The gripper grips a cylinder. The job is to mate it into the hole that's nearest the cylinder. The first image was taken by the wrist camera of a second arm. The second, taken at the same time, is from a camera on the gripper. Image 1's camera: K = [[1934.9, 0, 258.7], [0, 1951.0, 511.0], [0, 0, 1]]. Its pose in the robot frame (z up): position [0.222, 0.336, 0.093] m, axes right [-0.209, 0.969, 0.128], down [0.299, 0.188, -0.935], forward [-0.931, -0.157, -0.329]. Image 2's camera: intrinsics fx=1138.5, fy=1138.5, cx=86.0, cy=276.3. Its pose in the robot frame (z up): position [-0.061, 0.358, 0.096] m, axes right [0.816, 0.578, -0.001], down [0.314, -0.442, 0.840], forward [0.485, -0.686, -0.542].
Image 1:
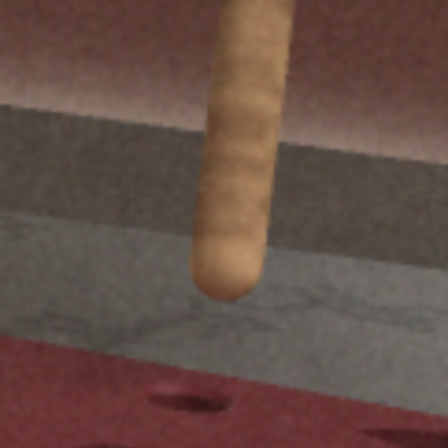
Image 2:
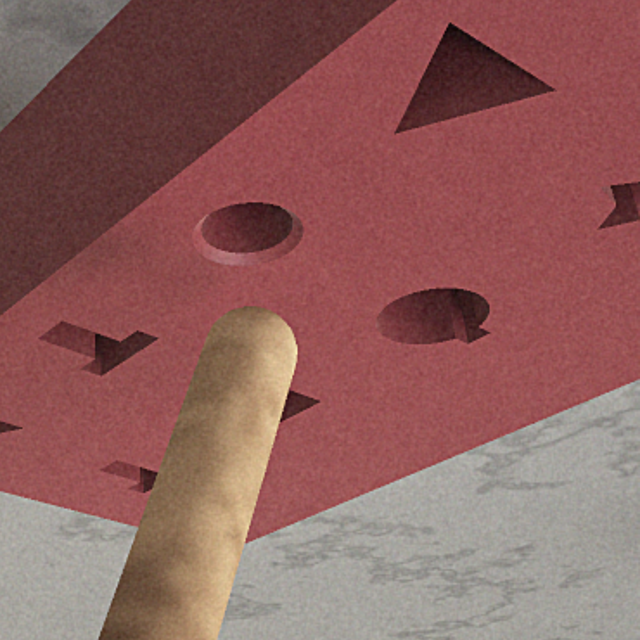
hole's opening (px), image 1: (186, 397)
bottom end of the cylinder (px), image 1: (221, 300)
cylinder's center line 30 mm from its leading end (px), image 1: (252, 43)
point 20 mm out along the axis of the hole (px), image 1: (206, 228)
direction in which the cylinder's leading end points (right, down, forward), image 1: [-0.12, 0.99, -0.03]
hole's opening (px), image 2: (247, 235)
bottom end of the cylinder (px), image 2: (261, 319)
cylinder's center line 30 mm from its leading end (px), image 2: (171, 597)
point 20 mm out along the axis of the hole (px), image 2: (263, 410)
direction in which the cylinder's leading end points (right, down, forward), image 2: [0.33, -0.71, 0.63]
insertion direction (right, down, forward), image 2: [0.00, -0.84, 0.54]
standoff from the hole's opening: 11.8 mm
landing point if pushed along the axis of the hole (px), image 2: (251, 218)
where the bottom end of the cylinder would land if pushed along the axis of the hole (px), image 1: (209, 397)
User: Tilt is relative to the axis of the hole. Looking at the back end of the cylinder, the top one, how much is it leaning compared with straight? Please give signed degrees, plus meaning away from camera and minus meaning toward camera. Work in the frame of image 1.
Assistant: +21°
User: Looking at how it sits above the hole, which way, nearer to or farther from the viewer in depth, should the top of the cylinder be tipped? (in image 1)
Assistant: Toward the viewer
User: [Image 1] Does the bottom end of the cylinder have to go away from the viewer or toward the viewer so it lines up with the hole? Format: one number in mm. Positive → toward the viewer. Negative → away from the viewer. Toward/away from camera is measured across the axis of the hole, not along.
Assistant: 1.1
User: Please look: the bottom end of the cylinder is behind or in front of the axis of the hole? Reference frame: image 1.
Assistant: behind
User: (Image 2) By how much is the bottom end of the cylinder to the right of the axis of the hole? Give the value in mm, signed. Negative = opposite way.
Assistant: 0.6
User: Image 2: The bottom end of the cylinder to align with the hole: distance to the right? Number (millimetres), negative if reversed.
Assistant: -0.6
